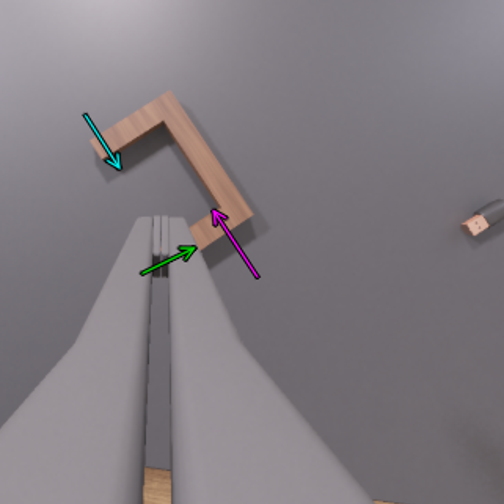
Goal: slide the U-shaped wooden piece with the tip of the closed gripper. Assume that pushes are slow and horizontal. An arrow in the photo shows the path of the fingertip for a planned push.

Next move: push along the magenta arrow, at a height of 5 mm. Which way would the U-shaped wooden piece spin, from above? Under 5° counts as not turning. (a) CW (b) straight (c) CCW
b
